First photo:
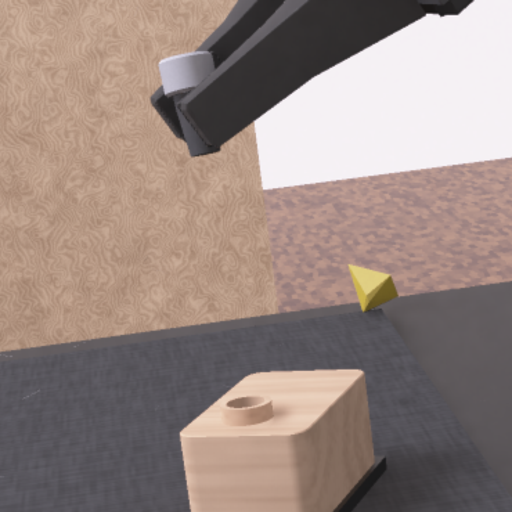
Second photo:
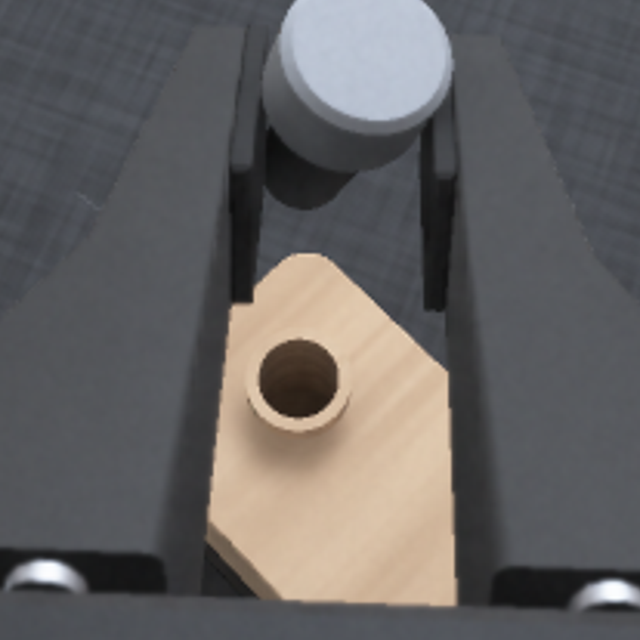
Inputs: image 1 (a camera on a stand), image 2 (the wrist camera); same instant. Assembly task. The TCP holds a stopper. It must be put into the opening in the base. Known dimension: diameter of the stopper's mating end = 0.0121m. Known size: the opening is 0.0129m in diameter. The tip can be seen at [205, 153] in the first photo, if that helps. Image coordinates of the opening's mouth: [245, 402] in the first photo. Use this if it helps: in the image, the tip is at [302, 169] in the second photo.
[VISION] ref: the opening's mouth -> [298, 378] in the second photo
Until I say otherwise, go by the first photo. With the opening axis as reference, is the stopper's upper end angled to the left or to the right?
Left
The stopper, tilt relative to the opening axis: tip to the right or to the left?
Right
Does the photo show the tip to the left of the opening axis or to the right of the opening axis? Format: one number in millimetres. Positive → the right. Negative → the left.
-2.1
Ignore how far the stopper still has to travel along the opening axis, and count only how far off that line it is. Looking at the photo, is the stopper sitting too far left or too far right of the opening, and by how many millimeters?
Too far left, 2.1 mm
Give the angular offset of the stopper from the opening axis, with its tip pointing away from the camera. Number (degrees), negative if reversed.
-12
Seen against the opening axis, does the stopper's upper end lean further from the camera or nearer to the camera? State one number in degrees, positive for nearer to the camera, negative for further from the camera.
-12
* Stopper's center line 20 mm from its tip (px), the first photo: [191, 90]
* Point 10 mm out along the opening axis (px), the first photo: [241, 372]
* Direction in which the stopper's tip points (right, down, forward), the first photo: [0.21, 0.97, 0.08]
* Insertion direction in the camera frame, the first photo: [0.11, 0.96, 0.27]
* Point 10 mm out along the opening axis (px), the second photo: [297, 360]
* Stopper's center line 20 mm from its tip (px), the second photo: [343, 95]
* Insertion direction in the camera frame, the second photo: [-0.01, 0.42, 0.91]
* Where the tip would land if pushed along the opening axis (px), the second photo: [307, 368]
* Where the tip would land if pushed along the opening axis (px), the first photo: [239, 402]
